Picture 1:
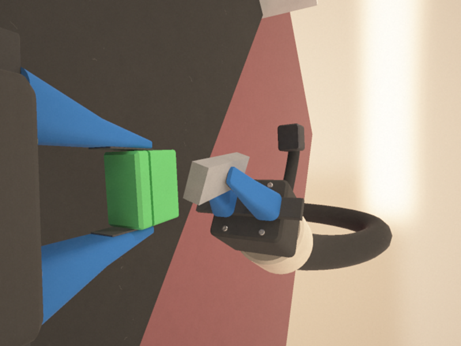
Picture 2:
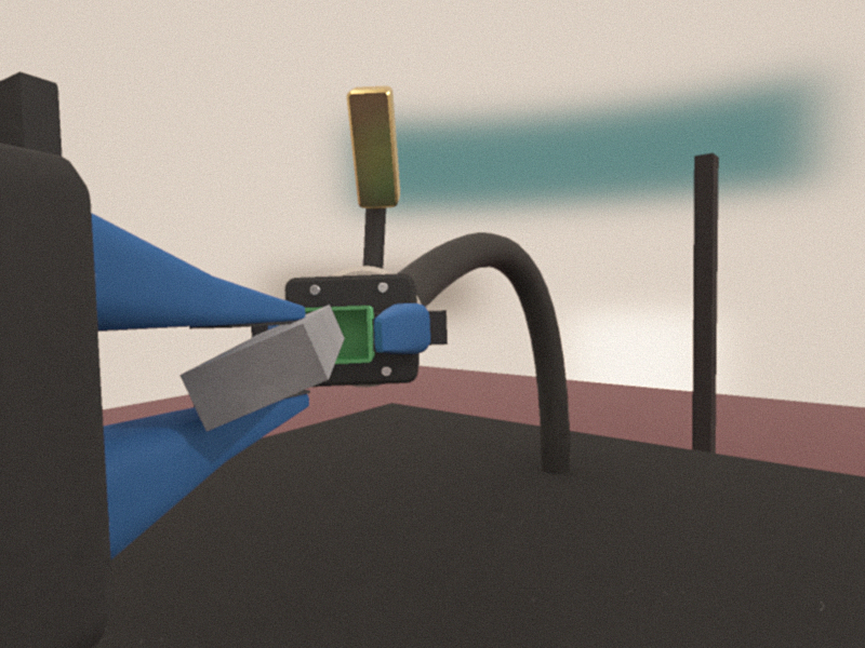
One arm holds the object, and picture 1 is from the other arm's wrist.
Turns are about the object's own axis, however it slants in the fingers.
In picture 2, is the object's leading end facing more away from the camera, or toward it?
away

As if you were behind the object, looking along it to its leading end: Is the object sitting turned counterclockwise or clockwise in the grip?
counterclockwise

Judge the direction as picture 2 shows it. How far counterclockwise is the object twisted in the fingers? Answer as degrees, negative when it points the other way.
21

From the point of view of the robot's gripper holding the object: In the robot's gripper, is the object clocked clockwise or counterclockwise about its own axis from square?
counterclockwise
